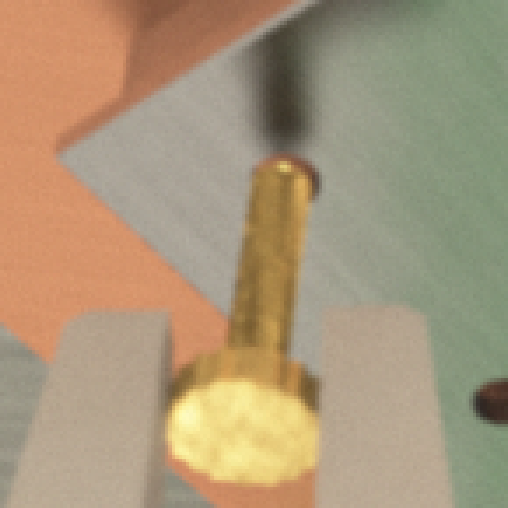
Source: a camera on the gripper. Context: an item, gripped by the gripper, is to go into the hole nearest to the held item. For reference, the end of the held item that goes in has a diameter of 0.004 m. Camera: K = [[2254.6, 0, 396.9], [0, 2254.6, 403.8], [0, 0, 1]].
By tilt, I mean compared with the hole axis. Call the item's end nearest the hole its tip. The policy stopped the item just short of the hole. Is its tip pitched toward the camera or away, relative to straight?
Its tip is pitched toward the camera.
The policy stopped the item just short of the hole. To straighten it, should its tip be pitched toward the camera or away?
Its tip should be pitched away from the camera.
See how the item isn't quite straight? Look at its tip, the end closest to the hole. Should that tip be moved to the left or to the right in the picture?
Left
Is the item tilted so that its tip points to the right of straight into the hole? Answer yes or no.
yes
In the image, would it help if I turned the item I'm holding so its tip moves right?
No
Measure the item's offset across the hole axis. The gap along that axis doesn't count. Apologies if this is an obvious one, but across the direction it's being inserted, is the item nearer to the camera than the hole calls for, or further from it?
nearer
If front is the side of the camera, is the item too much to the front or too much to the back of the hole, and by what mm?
Too much to the front, 2.2 mm.
